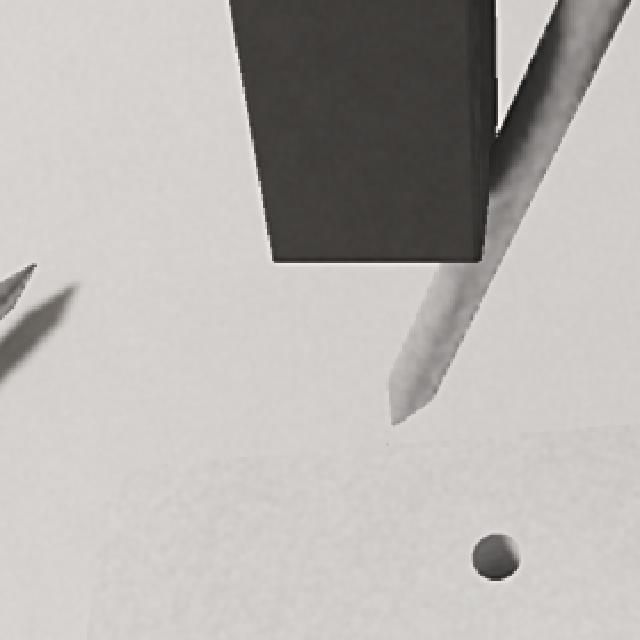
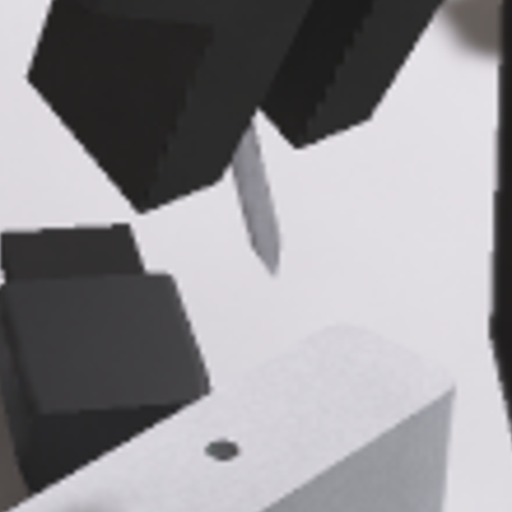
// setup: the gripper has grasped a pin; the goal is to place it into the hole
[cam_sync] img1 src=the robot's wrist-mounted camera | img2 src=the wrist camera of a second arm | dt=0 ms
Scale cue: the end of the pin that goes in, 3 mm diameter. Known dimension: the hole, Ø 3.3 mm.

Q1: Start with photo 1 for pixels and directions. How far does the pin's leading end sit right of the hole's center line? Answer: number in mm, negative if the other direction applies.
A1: -5
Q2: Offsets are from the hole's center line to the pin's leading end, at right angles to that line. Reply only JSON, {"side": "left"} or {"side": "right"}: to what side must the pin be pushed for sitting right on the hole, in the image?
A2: {"side": "right"}
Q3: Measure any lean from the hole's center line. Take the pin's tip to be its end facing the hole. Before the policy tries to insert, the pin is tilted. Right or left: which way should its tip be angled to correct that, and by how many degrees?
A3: Right, 18 degrees
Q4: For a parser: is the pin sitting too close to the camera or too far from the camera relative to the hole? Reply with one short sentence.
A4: It is too far from the camera.
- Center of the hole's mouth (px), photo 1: (496, 556)
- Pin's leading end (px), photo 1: (394, 422)
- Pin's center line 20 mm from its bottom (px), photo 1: (486, 229)
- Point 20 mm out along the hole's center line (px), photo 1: (484, 401)
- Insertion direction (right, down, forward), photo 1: [0.00, 0.70, 0.71]
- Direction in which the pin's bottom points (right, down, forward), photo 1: [-0.31, 0.68, 0.67]
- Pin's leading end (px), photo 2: (274, 276)
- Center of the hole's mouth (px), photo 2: (222, 450)
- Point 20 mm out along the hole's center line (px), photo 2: (230, 267)
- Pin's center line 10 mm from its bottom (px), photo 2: (255, 197)
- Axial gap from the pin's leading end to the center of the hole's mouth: 17 mm
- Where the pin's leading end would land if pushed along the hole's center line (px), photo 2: (266, 430)
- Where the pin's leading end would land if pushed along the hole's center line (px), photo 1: (415, 553)
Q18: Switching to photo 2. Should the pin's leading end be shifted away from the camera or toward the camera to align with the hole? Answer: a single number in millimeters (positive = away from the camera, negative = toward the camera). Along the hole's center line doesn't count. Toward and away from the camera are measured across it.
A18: -4
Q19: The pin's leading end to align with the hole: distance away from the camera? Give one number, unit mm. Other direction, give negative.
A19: -4
